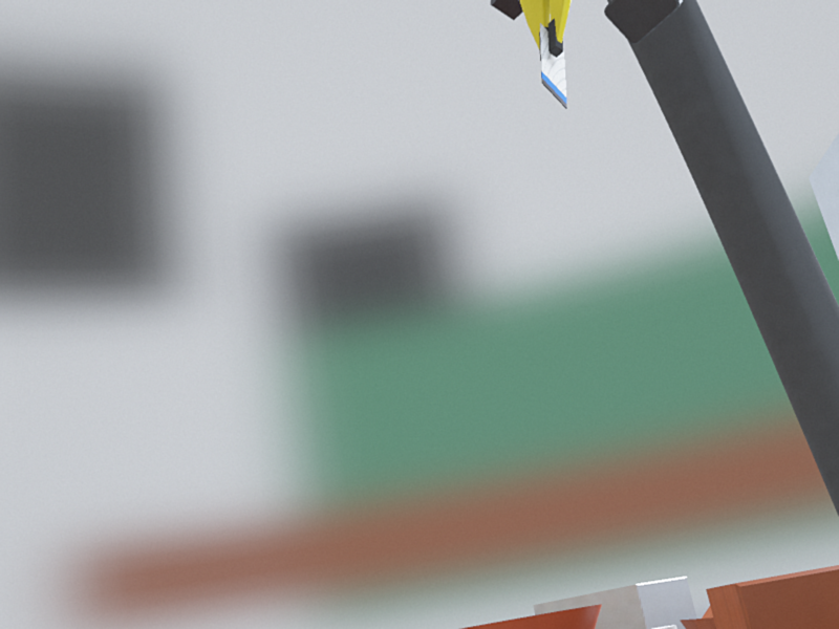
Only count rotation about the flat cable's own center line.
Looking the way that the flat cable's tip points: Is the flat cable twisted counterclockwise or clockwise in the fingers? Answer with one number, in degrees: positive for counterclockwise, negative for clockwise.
13

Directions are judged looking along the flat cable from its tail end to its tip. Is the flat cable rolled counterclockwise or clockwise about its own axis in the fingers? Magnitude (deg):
Counterclockwise, 13°
